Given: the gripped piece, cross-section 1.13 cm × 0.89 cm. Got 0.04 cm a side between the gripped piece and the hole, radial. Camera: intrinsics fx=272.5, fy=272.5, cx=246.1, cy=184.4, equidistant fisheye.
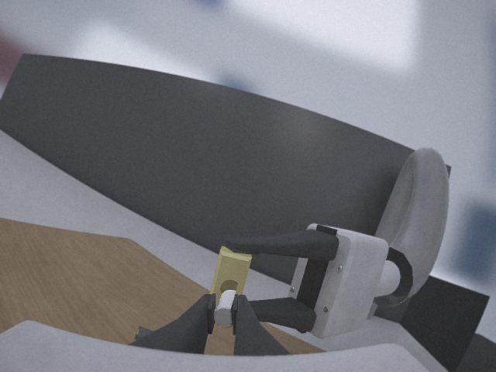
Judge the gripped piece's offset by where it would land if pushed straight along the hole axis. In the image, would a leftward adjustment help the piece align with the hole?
Yes

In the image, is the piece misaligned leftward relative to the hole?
No

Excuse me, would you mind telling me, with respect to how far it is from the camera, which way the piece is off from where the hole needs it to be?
Too far from the camera

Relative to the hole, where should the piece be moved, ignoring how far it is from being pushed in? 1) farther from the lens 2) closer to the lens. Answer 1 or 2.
2

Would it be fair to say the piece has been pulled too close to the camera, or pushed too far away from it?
pushed

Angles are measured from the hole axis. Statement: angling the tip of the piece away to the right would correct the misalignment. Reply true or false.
false

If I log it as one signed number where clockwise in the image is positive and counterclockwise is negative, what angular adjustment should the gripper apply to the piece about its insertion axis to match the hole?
18°

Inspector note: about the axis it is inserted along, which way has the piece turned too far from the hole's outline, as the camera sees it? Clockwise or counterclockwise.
counterclockwise
